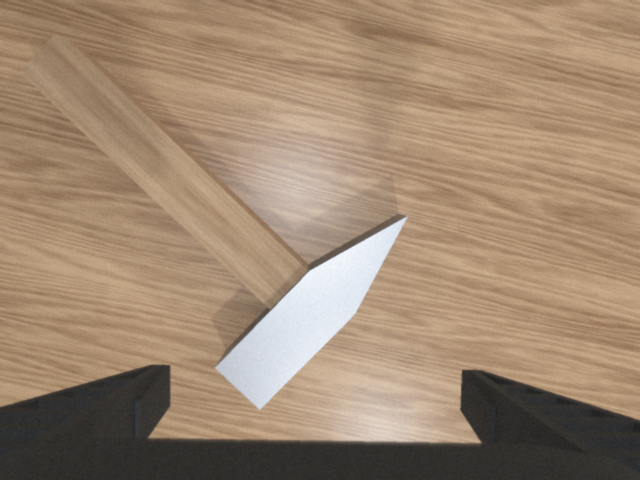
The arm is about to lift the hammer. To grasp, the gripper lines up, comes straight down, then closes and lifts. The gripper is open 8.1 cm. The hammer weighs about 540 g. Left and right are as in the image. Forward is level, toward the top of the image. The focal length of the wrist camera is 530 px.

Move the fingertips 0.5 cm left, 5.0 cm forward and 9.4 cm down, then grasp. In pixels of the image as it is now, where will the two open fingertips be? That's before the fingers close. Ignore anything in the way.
(215, 201) and (396, 204)

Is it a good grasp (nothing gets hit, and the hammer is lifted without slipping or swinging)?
No.

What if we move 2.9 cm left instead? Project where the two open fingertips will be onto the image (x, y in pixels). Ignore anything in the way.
(65, 385) and (356, 389)

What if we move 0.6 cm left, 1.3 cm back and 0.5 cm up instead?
(146, 439) and (443, 444)

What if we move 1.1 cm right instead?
(208, 385) and (498, 389)

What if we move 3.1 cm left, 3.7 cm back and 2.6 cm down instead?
(100, 466) and (343, 470)

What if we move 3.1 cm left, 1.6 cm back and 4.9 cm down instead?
(126, 379) and (342, 383)

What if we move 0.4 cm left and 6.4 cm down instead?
(204, 327) and (408, 330)

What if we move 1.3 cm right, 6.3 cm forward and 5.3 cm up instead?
(150, 135) and (631, 144)

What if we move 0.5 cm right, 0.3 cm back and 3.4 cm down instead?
(212, 356) and (447, 360)
